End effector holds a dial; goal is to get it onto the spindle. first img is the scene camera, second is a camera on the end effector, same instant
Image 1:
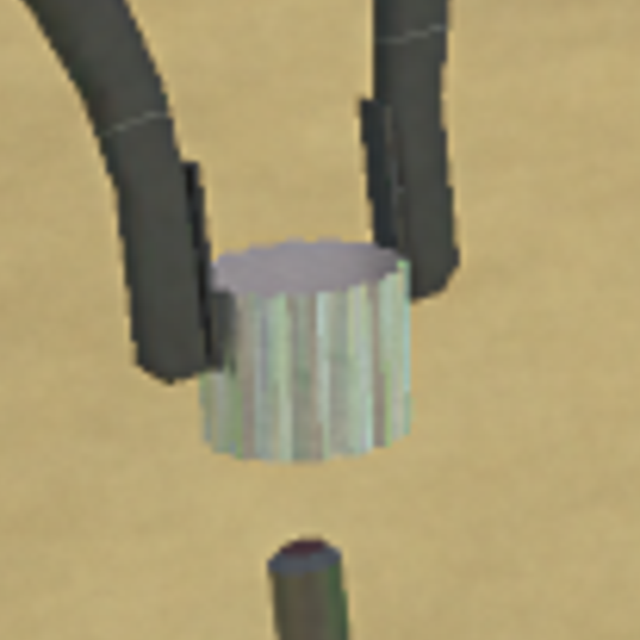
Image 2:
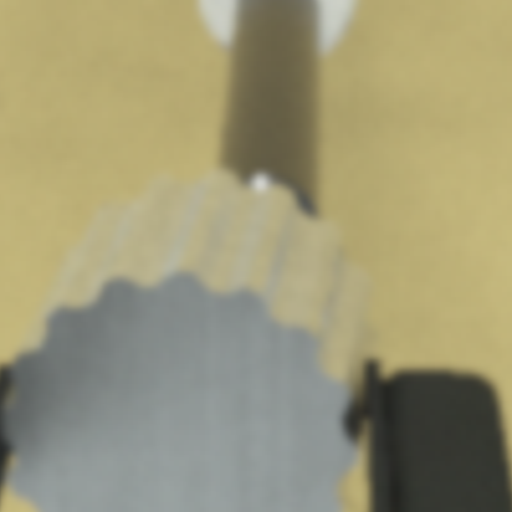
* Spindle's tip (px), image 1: x=303, y=547
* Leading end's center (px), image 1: x=307, y=431
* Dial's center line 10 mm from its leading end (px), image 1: x=303, y=324
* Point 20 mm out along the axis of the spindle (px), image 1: x=279, y=337
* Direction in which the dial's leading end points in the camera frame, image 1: [0.00, 0.99, 0.14]
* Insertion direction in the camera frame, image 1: [0.06, 0.98, 0.21]
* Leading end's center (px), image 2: x=214, y=323
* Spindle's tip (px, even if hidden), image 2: x=265, y=235
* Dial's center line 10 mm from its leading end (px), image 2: x=190, y=397
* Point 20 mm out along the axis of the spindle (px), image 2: x=258, y=368
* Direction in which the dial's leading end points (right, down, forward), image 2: [0.07, -0.33, 0.94]
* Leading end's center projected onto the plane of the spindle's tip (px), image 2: x=220, y=262
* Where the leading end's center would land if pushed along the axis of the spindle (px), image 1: x=319, y=532

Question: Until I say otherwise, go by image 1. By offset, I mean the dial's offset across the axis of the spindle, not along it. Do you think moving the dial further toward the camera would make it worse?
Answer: No

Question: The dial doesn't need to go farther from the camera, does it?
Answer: No, it doesn't.

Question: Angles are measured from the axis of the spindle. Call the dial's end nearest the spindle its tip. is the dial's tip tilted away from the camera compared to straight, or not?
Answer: no

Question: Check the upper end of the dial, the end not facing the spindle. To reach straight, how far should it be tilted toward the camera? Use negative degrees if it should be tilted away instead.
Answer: 3.0°

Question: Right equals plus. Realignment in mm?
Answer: -1.5 mm

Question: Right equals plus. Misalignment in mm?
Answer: 1.5 mm

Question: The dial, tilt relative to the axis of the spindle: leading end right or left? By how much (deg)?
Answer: 4.2 deg left

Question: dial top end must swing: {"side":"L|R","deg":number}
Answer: {"side":"L","deg":4.2}

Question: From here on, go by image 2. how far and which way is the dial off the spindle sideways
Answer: 2.6 mm left

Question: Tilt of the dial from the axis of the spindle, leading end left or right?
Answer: Right

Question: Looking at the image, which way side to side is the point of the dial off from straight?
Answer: Right
